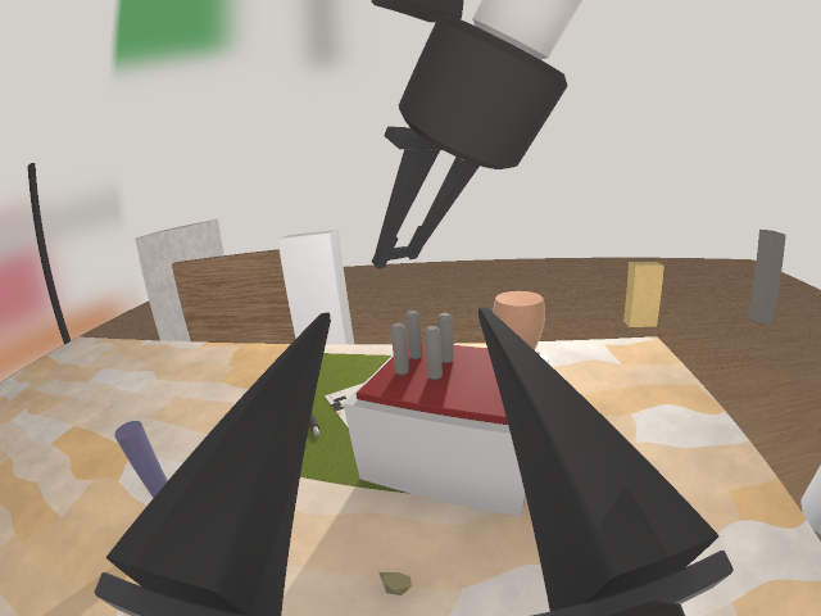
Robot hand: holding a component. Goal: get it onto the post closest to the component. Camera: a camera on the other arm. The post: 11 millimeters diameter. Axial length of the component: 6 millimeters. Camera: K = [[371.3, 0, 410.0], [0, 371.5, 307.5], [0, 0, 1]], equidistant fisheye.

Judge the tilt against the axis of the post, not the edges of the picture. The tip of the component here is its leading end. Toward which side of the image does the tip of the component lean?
Right

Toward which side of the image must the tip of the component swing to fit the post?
Left

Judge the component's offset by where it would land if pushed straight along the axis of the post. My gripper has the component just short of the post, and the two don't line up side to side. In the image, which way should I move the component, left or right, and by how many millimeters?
Left, 4.3 mm

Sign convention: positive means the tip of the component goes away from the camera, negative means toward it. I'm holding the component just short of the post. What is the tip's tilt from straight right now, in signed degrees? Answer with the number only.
-5

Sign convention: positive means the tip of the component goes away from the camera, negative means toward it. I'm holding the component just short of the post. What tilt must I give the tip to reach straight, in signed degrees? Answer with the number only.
5

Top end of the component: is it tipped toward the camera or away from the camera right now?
away
